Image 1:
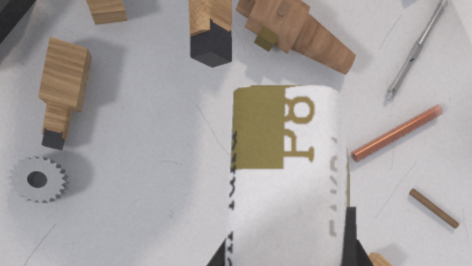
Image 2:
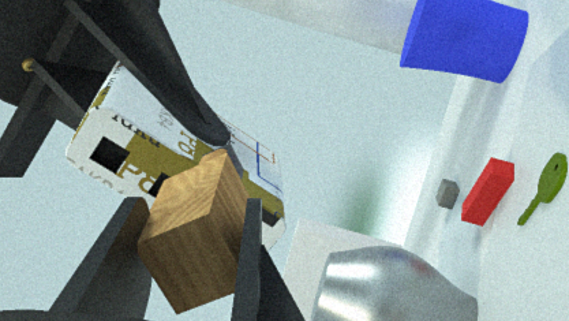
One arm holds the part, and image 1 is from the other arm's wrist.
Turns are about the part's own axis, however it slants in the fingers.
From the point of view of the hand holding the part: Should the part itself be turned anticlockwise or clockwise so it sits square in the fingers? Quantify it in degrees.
clockwise, 25 deg
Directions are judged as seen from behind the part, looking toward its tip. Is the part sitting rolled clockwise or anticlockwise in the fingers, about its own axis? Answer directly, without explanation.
anticlockwise
